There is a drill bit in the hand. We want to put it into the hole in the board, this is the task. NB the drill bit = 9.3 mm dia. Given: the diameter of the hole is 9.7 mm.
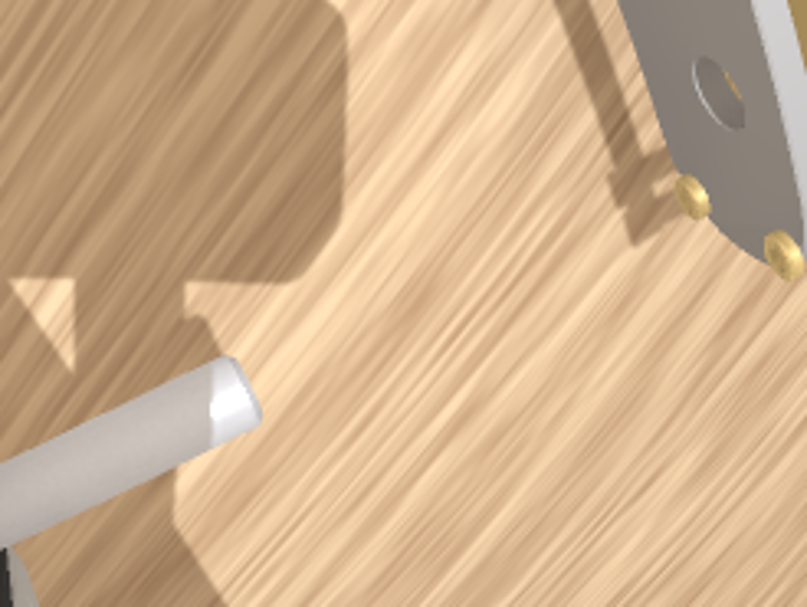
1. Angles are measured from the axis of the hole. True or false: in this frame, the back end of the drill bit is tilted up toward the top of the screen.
True
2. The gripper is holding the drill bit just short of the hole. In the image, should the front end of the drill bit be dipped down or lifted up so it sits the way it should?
up
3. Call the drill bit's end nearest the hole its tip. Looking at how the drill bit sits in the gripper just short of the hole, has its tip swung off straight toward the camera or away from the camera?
Its tip has swung 5.3° away from the camera.
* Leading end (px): [249, 386]
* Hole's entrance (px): [718, 94]
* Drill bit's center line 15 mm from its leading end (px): [134, 442]
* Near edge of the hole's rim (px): [733, 85]
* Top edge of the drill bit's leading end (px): [235, 358]
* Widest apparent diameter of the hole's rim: 80 px
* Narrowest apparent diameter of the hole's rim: 34 px
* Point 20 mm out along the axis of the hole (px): [597, 166]
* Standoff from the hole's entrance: 70.6 mm
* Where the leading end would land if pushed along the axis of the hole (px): [723, 107]
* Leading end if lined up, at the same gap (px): [241, 374]
